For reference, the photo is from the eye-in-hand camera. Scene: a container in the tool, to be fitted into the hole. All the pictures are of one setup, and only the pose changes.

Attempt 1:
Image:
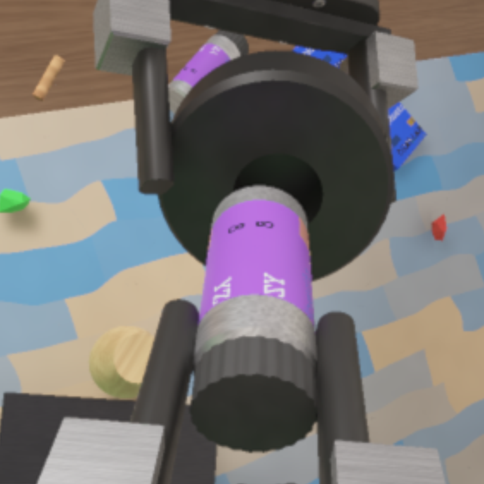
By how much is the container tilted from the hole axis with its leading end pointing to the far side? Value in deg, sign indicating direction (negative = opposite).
-2.7

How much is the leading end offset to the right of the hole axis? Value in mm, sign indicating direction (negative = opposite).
-5.7

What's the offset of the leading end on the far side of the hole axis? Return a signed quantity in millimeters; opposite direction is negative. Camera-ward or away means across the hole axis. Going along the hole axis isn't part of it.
+0.2
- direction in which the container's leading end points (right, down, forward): [0.04, -0.68, 0.73]

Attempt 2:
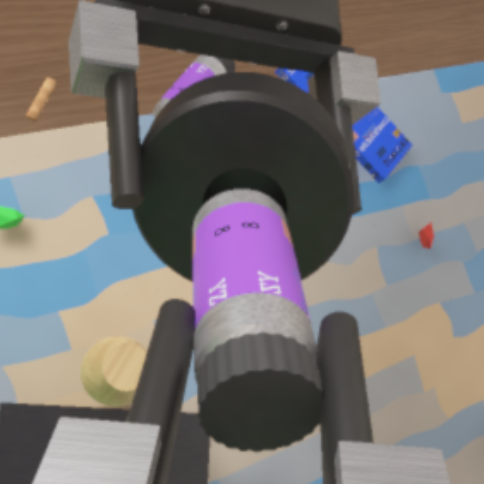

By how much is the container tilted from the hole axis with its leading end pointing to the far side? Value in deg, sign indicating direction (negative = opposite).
-1.3

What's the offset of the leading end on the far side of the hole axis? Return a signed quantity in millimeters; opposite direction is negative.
-7.5
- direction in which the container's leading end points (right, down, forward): [-0.07, -0.66, 0.75]

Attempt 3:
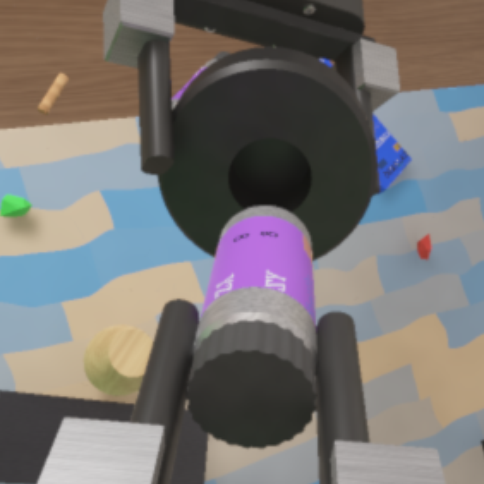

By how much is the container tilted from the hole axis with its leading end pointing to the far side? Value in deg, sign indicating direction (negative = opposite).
+2.6

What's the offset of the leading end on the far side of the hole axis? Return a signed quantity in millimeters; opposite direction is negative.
+8.5
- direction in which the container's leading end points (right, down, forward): [0.08, -0.55, 0.83]

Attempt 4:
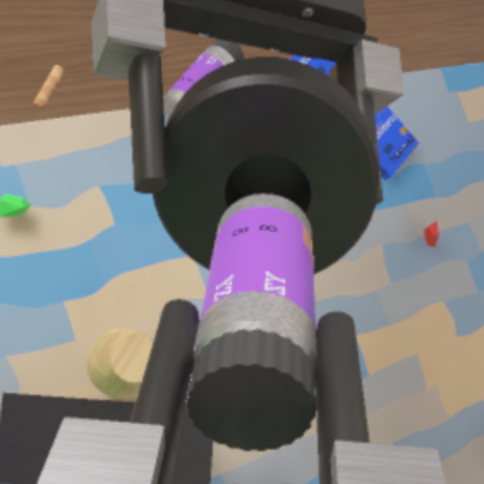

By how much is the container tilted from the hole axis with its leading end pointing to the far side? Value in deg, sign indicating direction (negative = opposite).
0.0

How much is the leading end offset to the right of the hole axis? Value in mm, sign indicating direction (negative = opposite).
0.0

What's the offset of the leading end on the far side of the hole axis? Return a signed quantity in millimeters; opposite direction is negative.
0.0
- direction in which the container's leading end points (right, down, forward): [0.07, -0.63, 0.78]

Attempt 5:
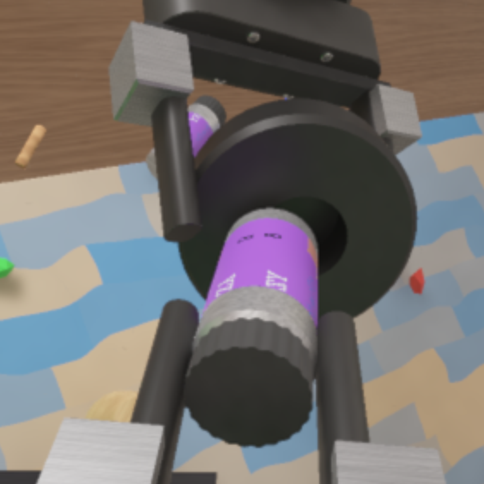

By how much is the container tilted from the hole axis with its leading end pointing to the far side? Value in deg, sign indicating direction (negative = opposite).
+2.4

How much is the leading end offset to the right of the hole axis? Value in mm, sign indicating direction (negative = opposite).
-11.5

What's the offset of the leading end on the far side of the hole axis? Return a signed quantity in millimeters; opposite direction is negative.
-2.6
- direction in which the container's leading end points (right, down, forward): [0.11, -0.53, 0.84]

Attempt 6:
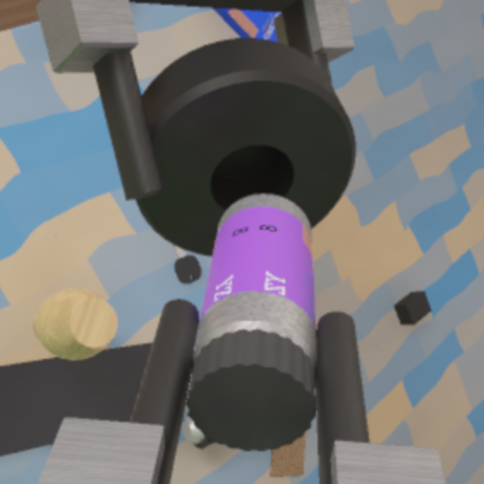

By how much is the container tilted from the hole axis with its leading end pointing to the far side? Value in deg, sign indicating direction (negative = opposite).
+16.9

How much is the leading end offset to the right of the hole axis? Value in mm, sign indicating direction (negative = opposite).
-1.6

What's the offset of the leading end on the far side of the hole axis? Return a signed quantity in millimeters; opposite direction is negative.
-4.9
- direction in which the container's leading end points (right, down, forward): [0.07, -0.63, 0.78]

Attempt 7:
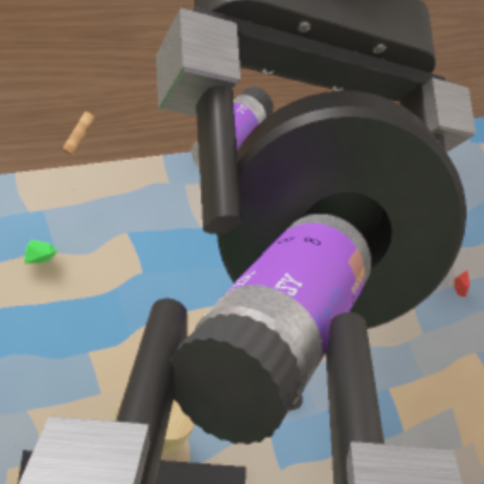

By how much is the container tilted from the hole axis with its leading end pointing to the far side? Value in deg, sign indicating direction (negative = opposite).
+6.5

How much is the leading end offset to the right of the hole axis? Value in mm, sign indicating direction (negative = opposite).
-7.2

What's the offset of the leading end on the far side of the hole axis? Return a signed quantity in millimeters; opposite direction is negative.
+2.0
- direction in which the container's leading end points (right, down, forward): [0.41, -0.48, 0.77]
